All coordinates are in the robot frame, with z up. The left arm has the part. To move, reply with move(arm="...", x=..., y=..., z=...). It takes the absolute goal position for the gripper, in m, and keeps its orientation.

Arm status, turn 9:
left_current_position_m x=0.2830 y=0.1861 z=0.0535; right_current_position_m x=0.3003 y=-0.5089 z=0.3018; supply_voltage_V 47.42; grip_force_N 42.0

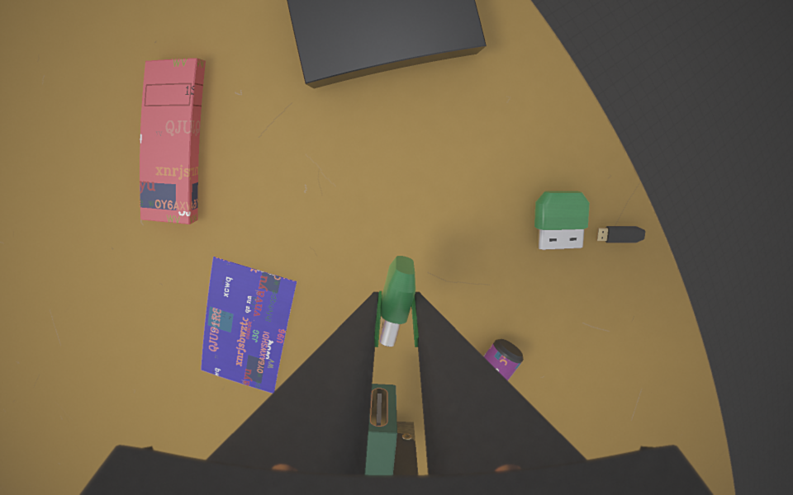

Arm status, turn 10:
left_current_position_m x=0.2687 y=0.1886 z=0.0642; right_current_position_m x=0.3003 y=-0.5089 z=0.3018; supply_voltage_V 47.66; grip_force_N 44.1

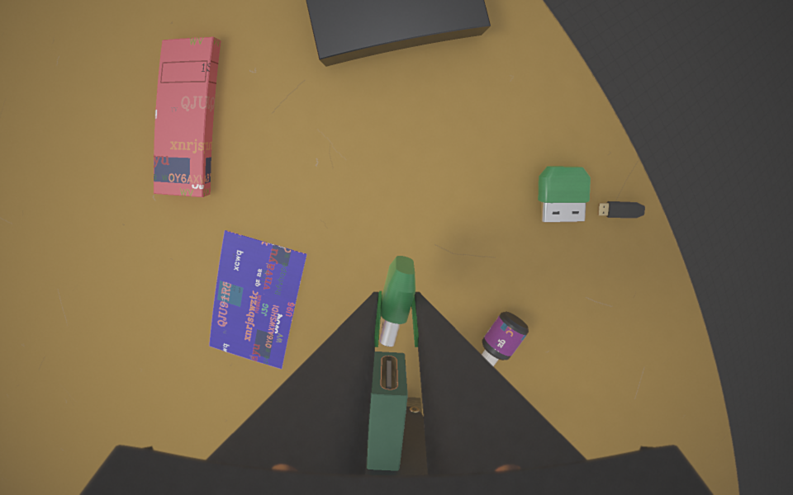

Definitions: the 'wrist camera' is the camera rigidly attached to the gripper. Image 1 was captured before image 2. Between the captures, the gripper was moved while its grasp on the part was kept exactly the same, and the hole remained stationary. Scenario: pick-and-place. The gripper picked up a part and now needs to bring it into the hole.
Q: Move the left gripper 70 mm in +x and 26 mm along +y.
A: move(arm="left", x=0.3387, y=0.2146, z=0.0642)
